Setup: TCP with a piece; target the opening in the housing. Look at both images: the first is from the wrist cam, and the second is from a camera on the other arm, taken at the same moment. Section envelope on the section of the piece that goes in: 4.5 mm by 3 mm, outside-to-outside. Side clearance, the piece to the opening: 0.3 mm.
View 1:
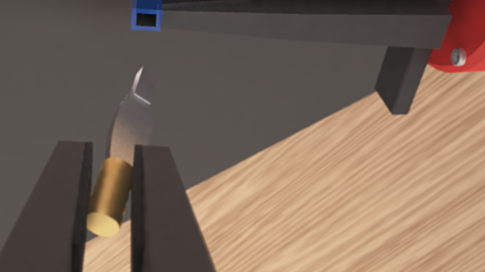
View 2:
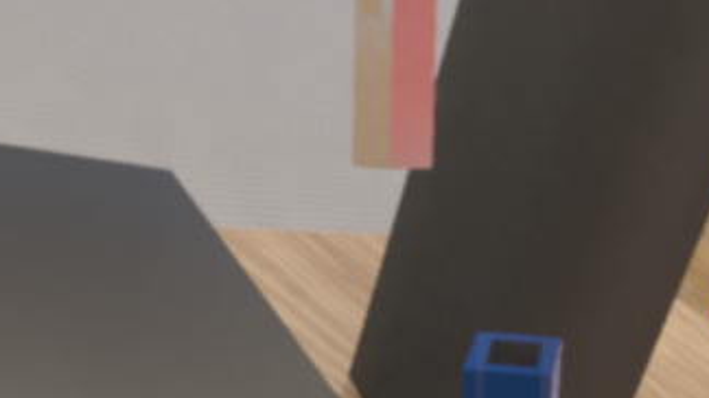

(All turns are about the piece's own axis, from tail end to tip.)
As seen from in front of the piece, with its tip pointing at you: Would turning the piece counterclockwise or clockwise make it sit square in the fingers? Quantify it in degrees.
Clockwise, 28°
